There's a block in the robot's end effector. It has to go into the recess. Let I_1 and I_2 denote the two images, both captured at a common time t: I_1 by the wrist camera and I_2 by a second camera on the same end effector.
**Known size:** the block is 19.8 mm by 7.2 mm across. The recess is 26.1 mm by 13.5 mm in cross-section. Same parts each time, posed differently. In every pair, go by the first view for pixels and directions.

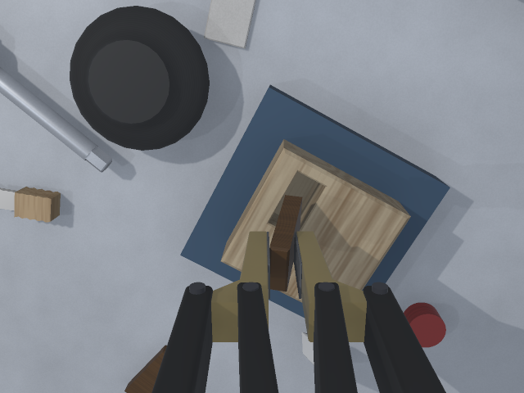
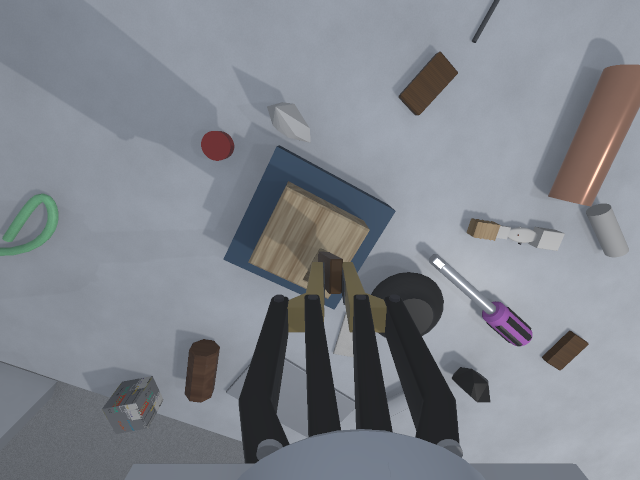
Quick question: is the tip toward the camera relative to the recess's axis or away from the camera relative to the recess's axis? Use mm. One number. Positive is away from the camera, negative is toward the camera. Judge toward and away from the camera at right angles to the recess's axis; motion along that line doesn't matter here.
3.2
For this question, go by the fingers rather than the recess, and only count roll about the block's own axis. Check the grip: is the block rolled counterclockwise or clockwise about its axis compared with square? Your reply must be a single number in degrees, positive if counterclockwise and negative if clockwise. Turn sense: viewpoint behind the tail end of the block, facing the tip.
-2
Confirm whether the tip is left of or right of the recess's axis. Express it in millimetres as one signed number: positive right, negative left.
-2.1

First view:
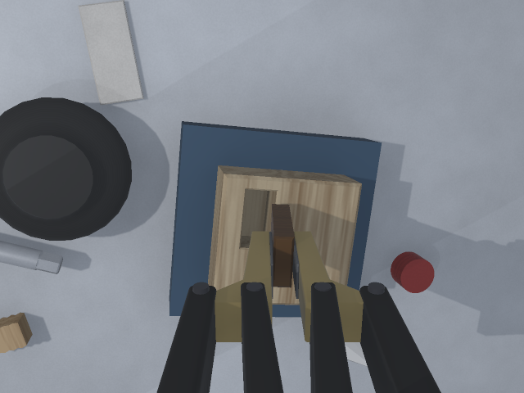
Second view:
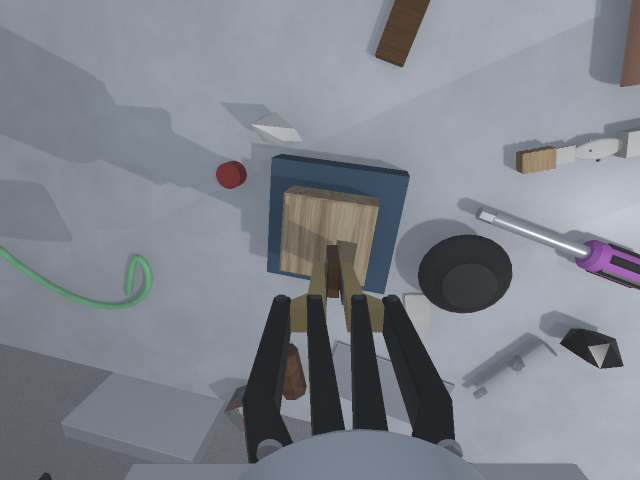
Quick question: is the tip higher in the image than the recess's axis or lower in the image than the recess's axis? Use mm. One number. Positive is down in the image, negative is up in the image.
1.8
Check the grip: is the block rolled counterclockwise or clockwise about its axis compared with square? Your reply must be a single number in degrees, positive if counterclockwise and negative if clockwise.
-2
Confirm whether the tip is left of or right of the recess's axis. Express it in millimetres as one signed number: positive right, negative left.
8.3
